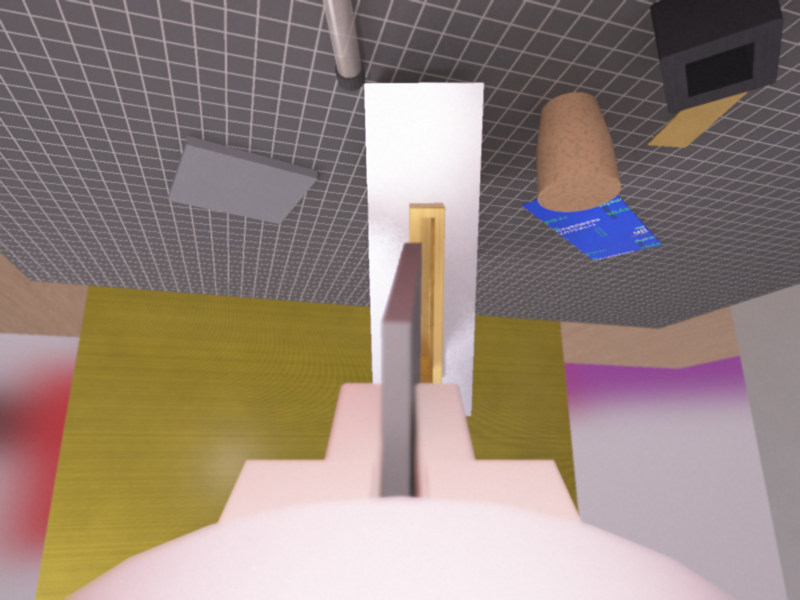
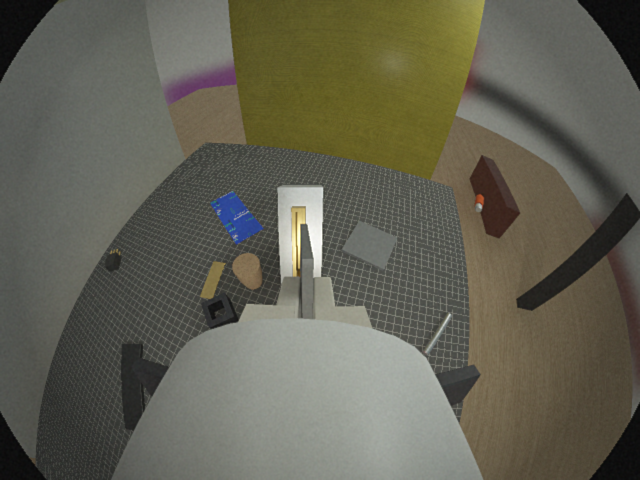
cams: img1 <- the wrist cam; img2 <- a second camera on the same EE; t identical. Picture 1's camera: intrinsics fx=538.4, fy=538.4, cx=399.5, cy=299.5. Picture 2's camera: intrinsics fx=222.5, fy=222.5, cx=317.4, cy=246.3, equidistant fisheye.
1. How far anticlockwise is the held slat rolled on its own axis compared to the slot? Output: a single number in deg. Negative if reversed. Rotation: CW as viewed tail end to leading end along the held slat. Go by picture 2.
-0.5
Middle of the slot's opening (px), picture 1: [426, 305]
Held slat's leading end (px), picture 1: [412, 349]
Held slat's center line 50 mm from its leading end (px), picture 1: [400, 449]
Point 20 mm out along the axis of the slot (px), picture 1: [429, 324]
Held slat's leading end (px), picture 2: [303, 266]
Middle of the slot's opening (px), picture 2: [298, 247]
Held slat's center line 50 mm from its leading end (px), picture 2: [306, 306]
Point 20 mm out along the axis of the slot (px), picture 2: [297, 255]
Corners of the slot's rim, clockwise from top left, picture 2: [295, 212], [301, 212], [302, 279], [296, 279]
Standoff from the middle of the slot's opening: 40.5 mm
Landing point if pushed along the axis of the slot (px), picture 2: [305, 247]
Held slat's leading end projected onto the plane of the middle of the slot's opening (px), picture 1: [409, 304]
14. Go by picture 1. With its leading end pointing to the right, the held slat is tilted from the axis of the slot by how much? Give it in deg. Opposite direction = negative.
4.0
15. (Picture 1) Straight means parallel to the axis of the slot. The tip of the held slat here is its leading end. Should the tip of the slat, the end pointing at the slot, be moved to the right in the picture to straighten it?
No
